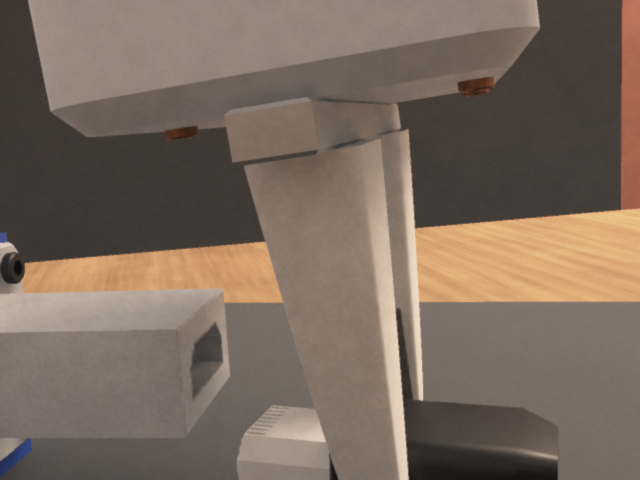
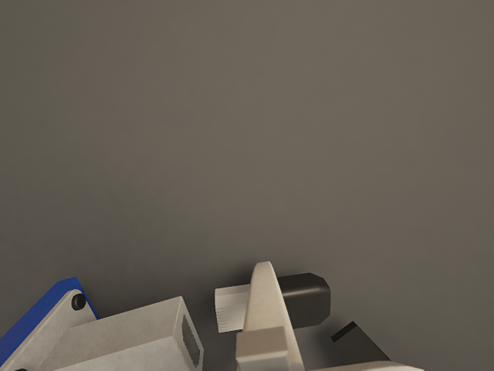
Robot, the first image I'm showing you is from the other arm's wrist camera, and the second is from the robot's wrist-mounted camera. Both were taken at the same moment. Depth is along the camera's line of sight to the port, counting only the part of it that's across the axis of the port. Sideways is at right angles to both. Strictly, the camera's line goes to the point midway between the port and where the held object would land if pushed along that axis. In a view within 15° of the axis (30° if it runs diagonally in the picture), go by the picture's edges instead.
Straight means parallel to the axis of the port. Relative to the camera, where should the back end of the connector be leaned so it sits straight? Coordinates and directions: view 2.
Toward the camera
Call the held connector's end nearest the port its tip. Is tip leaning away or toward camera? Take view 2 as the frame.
toward
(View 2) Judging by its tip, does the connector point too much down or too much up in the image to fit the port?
up
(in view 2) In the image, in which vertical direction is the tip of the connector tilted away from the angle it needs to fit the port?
Up
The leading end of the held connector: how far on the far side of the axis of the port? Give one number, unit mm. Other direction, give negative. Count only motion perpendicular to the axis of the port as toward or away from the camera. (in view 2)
13.3
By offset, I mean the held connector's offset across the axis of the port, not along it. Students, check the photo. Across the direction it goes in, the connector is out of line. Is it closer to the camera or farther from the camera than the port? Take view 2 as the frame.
Farther
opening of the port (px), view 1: (207, 356)
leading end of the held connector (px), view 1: (258, 440)
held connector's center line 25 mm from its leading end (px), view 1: (391, 453)
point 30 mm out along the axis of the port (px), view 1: (366, 353)
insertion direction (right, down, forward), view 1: [-0.99, 0.03, 0.13]
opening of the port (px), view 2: (190, 343)
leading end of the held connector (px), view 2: (217, 313)
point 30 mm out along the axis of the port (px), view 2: (263, 321)
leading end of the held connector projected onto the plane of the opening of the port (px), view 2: (197, 319)
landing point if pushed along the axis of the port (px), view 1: (208, 440)
